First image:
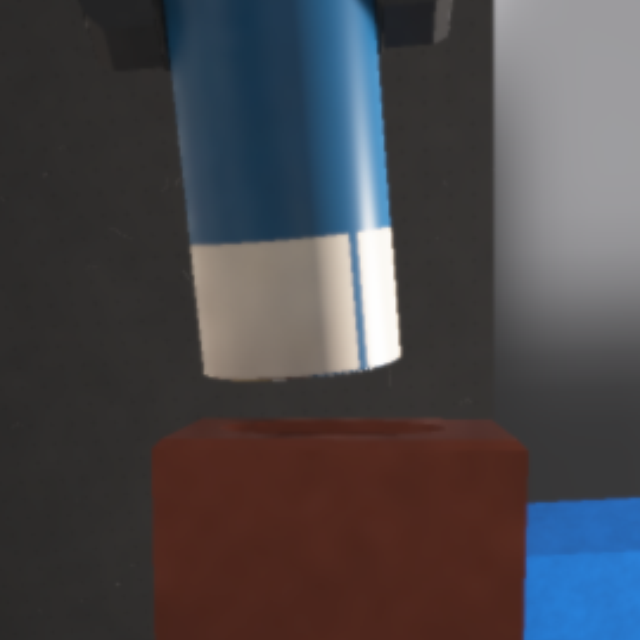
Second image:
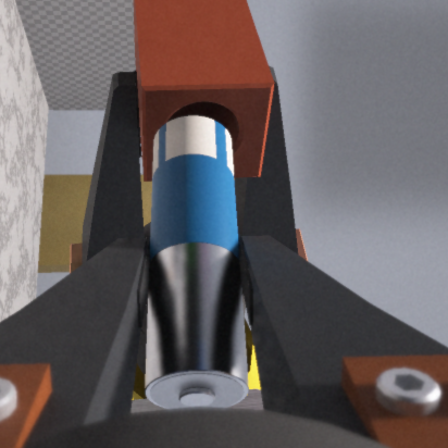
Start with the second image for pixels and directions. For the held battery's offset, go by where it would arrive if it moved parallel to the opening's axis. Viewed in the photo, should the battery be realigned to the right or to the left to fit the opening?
Right

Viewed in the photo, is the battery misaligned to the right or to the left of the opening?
Left

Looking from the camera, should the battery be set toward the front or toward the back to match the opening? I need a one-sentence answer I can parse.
It should be set toward the back.

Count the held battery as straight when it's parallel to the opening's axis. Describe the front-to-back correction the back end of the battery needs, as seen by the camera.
Leaning toward the camera

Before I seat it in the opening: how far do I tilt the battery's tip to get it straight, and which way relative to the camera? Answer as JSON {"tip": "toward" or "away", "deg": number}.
{"tip": "away", "deg": 5.6}

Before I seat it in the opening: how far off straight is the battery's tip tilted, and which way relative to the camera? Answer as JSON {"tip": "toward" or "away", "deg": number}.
{"tip": "toward", "deg": 5.6}

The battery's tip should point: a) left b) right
a

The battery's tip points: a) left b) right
b

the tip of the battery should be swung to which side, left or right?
left
